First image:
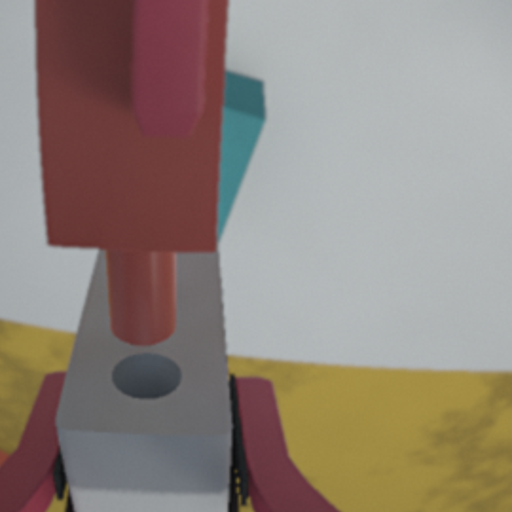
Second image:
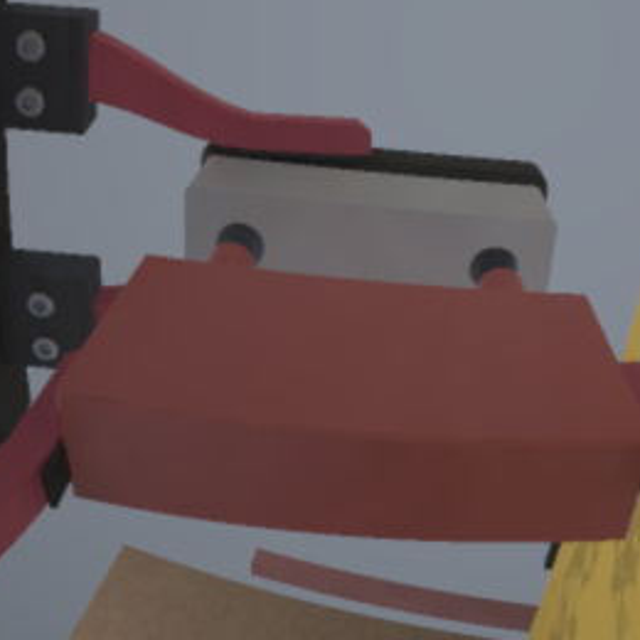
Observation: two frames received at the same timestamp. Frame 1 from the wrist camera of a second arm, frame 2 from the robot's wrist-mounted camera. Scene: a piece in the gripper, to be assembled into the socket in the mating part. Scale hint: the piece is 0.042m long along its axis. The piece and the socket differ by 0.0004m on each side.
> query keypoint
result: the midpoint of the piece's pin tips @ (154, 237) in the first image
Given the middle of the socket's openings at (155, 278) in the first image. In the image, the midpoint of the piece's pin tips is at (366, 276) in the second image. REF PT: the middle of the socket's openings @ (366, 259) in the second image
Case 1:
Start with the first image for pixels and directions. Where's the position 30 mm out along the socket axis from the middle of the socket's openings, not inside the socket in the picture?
(157, 33)
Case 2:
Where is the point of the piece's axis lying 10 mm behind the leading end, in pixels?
(154, 159)
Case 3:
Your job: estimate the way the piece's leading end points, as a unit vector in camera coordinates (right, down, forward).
[-0.08, 0.94, 0.33]
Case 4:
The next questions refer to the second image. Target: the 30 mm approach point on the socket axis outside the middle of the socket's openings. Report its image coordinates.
(356, 378)
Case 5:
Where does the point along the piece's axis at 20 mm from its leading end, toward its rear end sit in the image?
(359, 356)
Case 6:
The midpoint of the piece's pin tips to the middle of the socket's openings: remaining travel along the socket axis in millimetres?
5.7 mm
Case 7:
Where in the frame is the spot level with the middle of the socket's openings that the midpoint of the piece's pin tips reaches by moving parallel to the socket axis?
(367, 258)
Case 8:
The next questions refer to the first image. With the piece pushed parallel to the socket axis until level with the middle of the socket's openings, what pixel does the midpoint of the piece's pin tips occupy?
(154, 277)
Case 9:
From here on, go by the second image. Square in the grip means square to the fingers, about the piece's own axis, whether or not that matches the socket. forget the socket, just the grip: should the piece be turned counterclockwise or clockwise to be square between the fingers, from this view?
counterclockwise
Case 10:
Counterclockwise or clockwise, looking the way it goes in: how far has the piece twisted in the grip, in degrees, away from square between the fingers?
clockwise, 5 degrees
